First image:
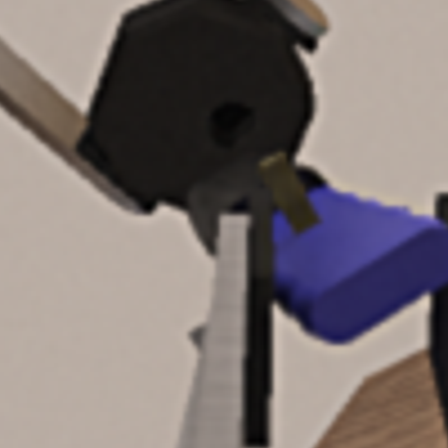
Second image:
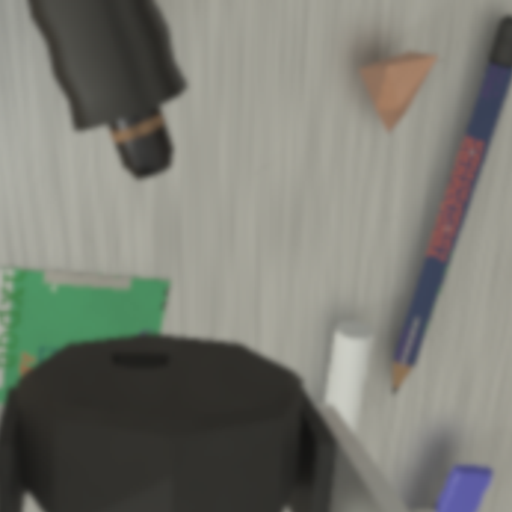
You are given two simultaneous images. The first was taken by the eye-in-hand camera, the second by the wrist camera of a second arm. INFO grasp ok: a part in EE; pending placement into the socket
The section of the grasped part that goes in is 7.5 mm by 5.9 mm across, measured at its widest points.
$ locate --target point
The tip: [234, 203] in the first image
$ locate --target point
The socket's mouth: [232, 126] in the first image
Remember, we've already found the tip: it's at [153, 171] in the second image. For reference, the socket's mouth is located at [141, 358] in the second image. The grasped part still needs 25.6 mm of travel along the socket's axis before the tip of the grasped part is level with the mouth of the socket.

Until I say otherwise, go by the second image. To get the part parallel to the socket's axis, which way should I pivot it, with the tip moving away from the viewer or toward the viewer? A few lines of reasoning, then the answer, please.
If it were straight, the part would be seen about 84° from end-on
It's seen about 77° from end-on
Its tail end leans 84 - 77 = 7° toward the viewer, so its tip points away from the viewer
=> toward
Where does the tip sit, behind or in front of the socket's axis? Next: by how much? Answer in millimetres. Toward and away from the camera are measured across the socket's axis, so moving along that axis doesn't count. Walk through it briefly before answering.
The second image: tip at [153, 171], socket at [141, 358]
The first image: tip at [234, 203], socket at [232, 126]
Let g be the gap along the axis, d the offset away from the second image's camera, and s the offset to the right in the second image
s ≈ 1.3 mm
In the second image it looks 25.2 mm out along the axis: 0.95 g + 0.31 d = 25.2
In the first image it looks 0.9 mm across the axis (right is positive): 0.73 d - 0.68 s = 0.9
Solving: g = 25.7 mm, d = 2.4 mm
=> 2.4 mm behind
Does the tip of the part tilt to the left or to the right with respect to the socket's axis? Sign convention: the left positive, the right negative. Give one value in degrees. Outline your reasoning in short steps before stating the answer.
Tip at [153, 171]
20 mm back along its center line: [102, 25]
If it were straight, that would be at [156, 15]
The difference has a component of 53.8 px to the left
At about 7.81 px/mm, that's 53.8 / 7.81 = 6.9 mm
Its tail end leans asin(6.9 / 20) = 20° that way, so its tip points to the right
=> -20
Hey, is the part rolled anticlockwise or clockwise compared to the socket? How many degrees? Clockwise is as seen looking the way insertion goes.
18° clockwise
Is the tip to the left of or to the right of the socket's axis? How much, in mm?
1.3 mm right
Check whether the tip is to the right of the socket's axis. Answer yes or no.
yes
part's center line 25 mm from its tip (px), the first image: [262, 218]
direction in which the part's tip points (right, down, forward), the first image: [-0.17, 0.03, 0.98]
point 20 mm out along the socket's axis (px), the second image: [143, 216]
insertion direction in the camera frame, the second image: [0.00, 0.96, 0.27]
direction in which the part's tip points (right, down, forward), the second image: [0.35, 0.87, 0.34]
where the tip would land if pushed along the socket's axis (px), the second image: [150, 352]
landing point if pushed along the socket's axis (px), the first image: [237, 142]
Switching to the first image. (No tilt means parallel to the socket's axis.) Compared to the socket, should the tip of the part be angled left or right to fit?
Right.
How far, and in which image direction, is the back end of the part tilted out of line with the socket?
9° to the right
